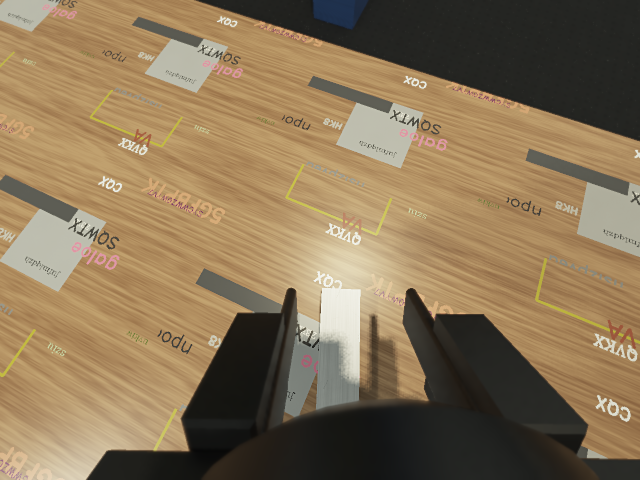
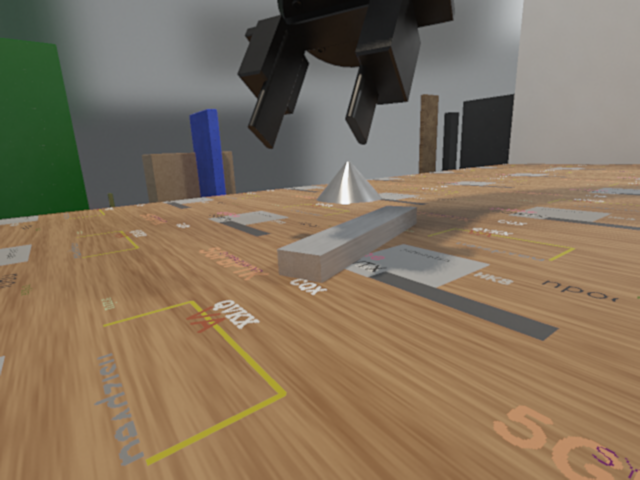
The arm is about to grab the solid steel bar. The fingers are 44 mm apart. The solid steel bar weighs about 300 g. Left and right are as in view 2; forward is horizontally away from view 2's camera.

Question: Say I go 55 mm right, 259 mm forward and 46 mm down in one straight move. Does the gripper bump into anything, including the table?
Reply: Yes.
